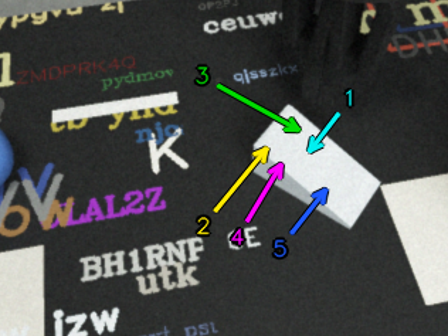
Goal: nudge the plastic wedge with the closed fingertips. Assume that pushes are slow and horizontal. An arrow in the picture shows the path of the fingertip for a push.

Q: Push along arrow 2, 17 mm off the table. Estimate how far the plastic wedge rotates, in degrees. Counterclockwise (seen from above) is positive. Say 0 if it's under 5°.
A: -21
